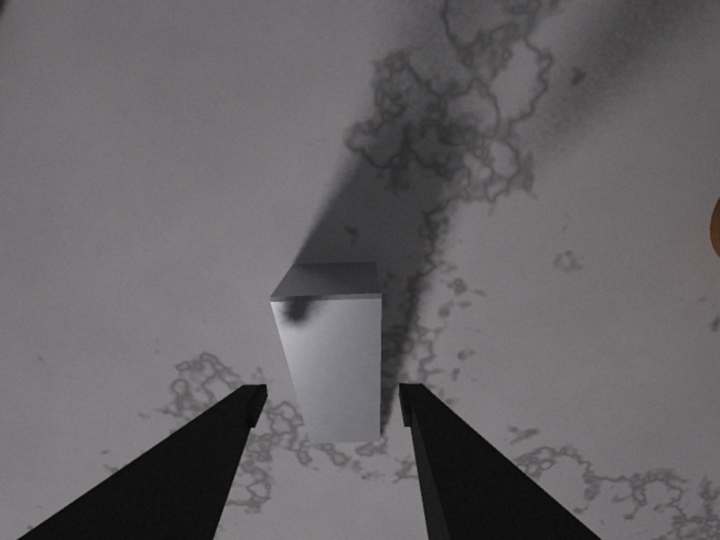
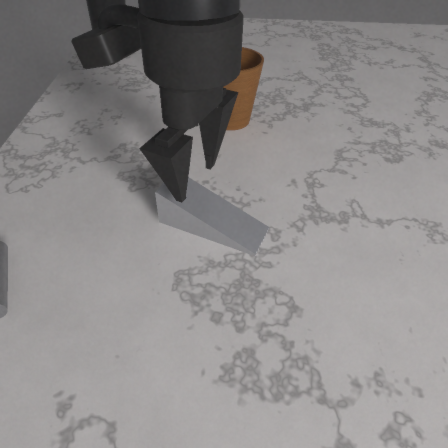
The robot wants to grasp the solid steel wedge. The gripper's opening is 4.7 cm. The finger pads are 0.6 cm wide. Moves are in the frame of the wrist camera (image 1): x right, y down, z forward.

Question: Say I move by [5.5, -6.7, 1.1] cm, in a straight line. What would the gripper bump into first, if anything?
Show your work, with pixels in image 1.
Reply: Path of the gripper's tip: [333, 389] to [475, 208]
Height above the table: 4.8 cm to 1.7 cm
After 3.1 cm, a finger hits the solid steel wedge at [318, 316].
Answer: The solid steel wedge

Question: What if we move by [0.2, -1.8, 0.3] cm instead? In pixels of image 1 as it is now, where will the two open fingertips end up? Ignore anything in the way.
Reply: [274, 338] and [401, 337]
